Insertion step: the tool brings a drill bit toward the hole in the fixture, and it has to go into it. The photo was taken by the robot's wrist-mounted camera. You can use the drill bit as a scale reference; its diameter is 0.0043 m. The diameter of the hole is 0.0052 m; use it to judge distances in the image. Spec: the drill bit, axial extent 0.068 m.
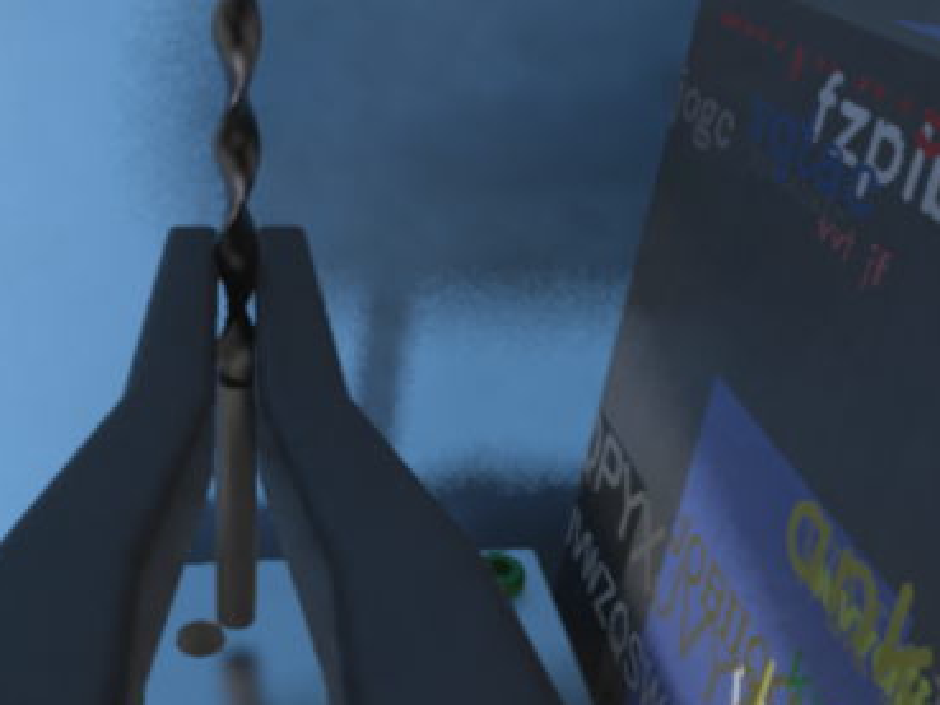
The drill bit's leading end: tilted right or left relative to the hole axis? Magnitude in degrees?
left, 3 degrees
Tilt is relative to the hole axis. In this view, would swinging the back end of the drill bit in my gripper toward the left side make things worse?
No
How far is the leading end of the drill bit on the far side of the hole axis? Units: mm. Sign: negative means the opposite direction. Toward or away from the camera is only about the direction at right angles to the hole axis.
-0.4
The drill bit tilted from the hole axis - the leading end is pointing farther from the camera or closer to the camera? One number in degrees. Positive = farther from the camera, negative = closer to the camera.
6
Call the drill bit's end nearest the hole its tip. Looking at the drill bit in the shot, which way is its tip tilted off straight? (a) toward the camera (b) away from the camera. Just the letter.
b
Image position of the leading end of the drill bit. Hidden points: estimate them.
x=235, y=617
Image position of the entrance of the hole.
x=201, y=638
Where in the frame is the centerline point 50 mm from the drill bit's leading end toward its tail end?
x=236, y=187
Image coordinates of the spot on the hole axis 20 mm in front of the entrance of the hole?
x=188, y=474
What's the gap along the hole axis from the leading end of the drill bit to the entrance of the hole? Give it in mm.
2.6 mm
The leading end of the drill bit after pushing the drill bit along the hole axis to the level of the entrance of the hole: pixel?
x=237, y=637
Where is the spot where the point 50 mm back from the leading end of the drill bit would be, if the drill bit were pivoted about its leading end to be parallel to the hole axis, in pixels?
x=206, y=168
